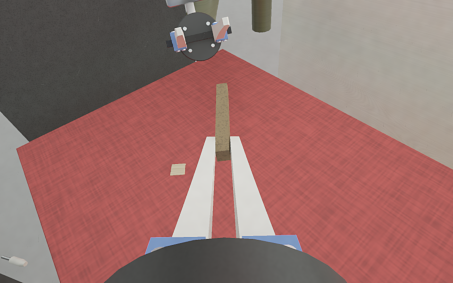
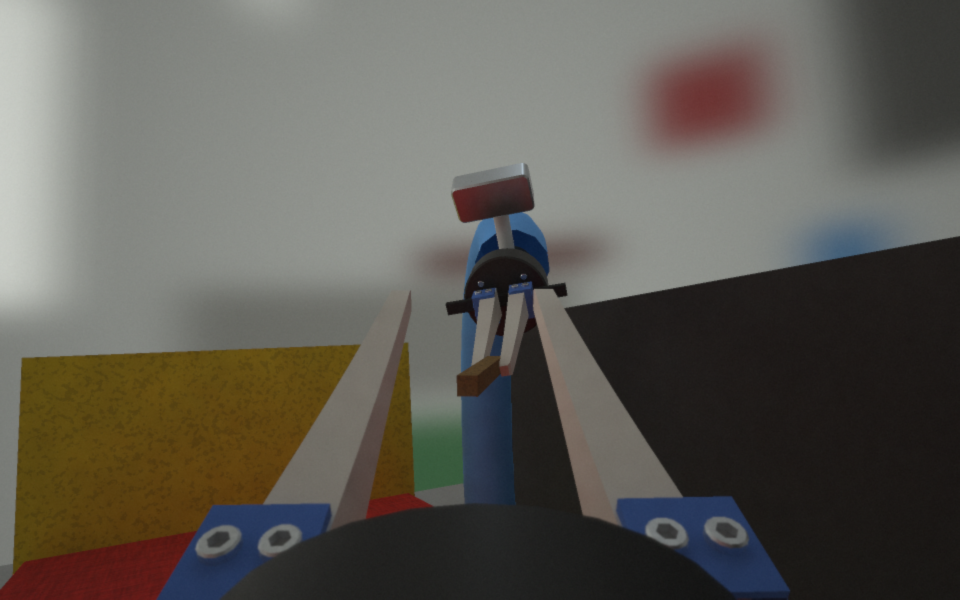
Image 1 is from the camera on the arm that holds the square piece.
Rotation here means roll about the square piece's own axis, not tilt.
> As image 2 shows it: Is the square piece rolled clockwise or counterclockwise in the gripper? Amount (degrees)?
8° clockwise
